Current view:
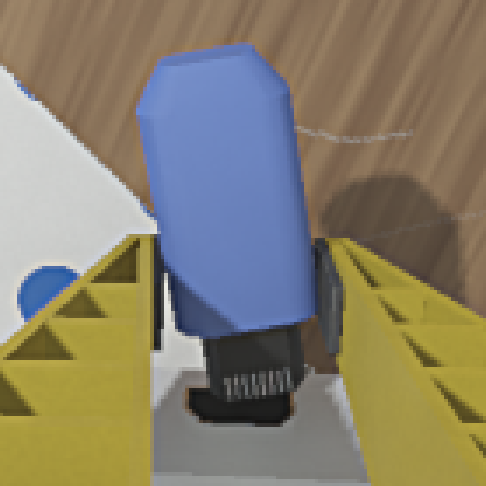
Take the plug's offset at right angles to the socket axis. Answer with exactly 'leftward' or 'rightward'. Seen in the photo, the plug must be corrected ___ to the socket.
leftward

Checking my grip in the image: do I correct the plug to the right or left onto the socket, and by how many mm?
Left, 2.6 mm

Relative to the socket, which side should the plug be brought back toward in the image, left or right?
Left

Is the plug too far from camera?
Yes

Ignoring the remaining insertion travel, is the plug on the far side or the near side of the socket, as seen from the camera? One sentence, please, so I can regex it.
It is on the far side.

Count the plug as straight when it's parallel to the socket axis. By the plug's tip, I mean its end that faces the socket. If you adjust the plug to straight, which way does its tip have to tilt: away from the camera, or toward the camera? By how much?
Toward the camera, 2.6 degrees

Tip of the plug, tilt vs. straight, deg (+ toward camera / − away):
-2.6°

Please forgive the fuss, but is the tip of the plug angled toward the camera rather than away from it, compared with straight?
No

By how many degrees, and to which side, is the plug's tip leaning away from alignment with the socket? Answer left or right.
10.8 degrees, right
